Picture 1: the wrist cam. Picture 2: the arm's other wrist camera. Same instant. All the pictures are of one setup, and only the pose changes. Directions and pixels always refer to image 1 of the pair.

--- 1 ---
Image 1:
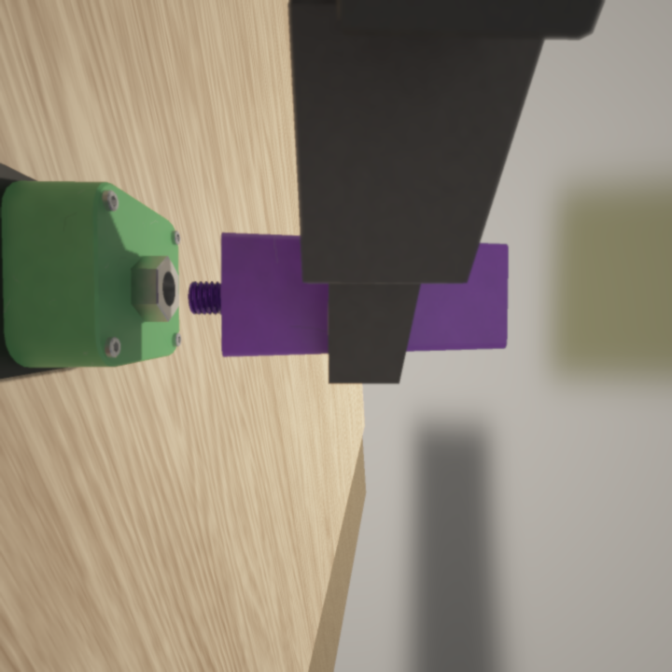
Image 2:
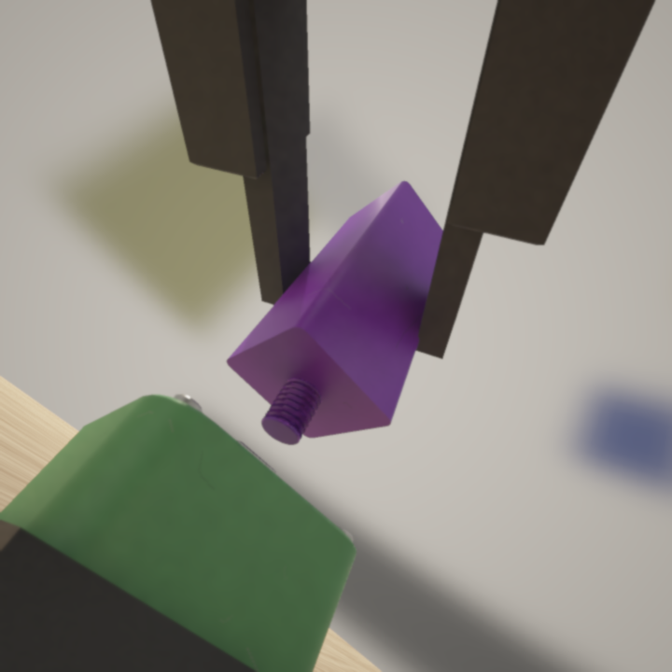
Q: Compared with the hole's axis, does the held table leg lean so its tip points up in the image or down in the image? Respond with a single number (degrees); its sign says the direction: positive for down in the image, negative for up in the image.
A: 0
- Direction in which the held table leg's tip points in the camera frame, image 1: [-1.00, 0.00, -0.02]

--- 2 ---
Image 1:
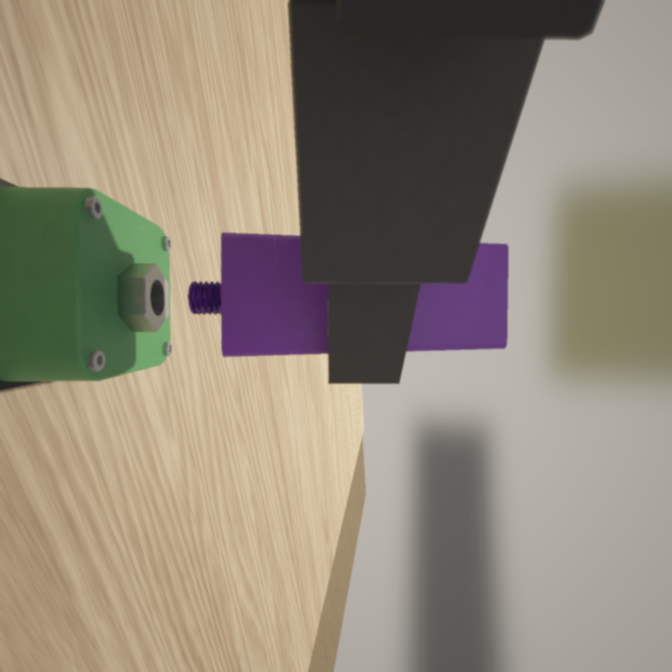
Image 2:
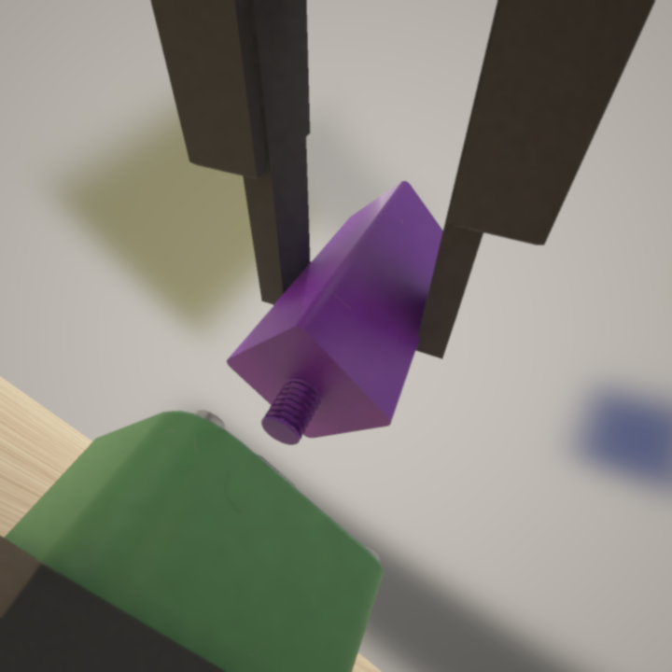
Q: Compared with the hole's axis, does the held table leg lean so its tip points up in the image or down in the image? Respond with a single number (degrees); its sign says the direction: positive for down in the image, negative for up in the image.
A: 0
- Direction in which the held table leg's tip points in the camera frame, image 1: [-1.00, 0.00, -0.02]

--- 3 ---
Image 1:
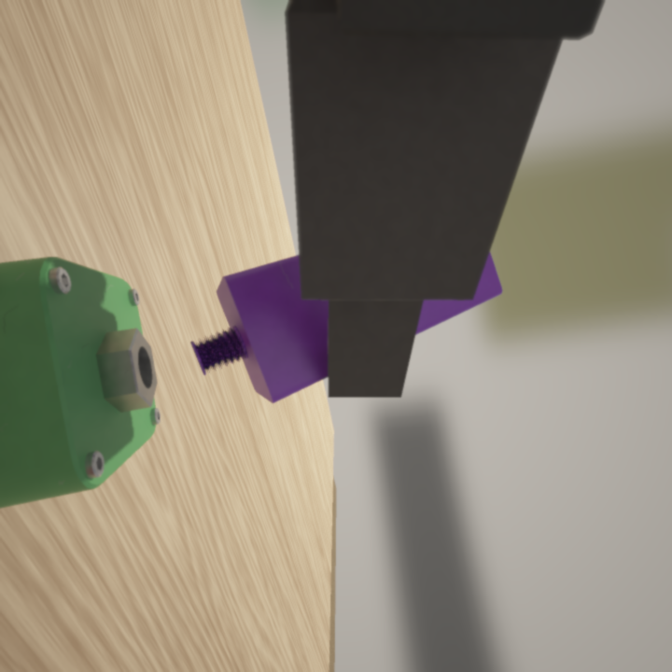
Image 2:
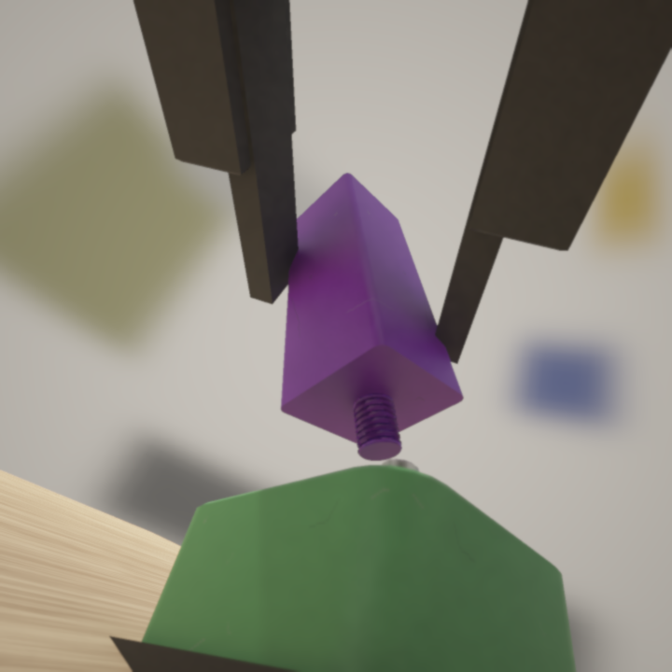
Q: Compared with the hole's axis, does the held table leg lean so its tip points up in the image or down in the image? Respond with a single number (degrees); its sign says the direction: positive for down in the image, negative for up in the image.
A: 12
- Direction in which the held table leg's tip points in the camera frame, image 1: [-0.88, 0.36, -0.31]

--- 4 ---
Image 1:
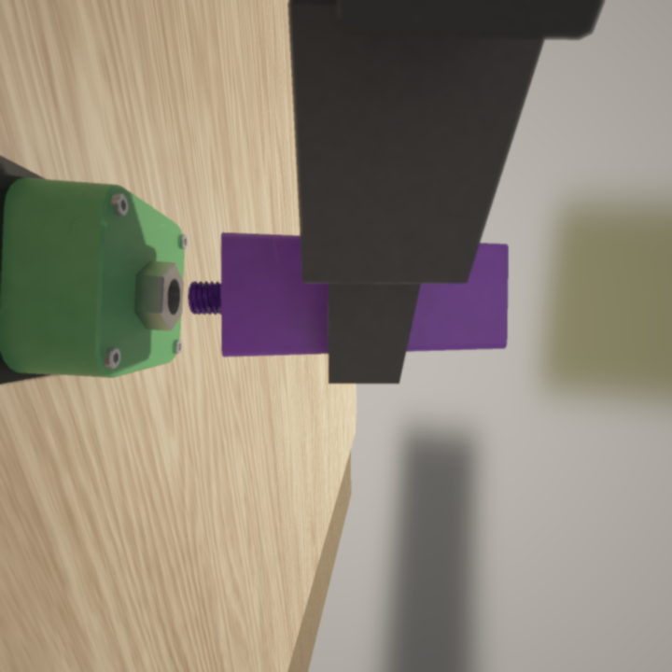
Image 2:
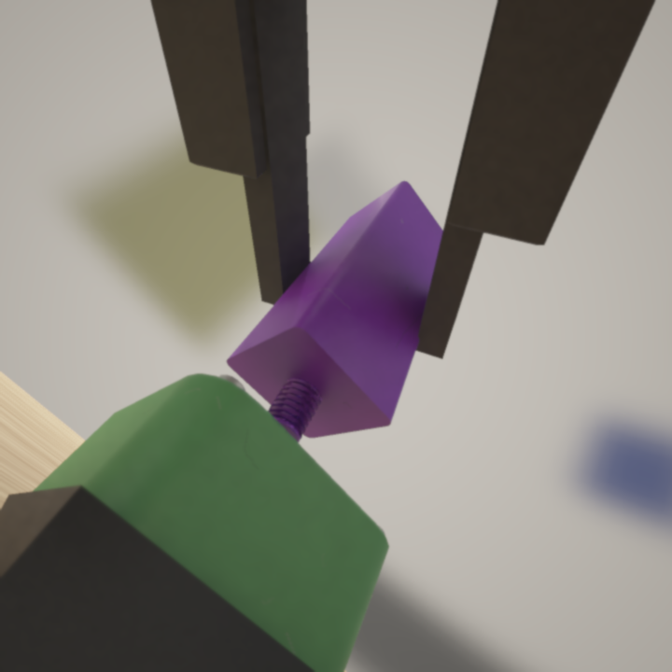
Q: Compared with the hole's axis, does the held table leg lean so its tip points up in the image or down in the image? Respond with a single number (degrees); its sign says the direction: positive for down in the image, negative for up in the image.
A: 4
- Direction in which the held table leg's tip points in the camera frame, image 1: [-1.00, 0.00, -0.02]

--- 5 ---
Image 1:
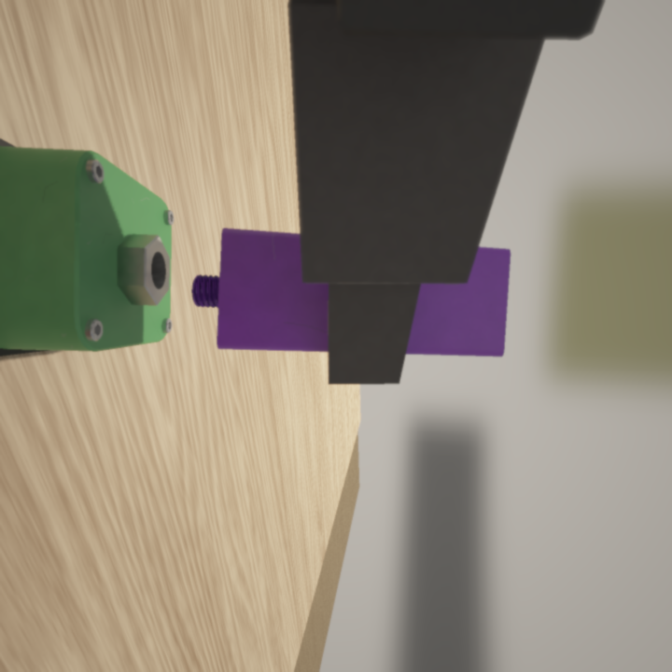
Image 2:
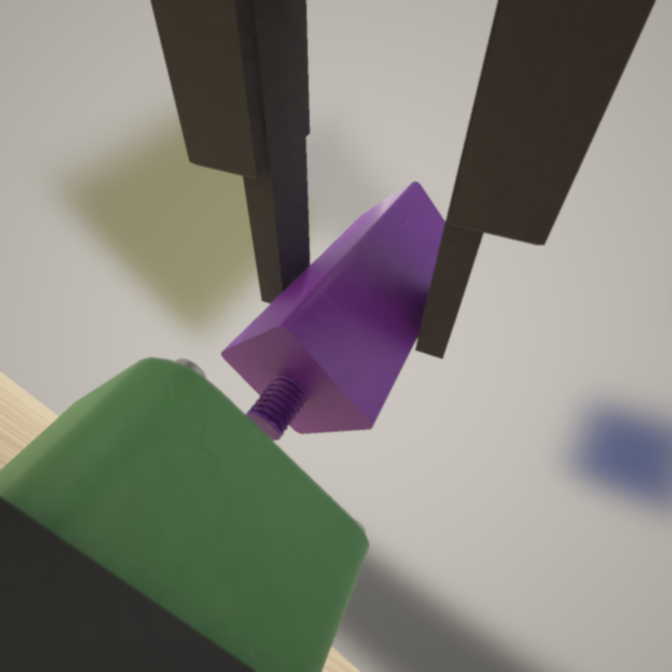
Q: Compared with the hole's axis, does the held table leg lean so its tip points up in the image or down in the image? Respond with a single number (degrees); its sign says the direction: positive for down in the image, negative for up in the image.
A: -1
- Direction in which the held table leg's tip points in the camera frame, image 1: [-1.00, -0.05, 0.06]
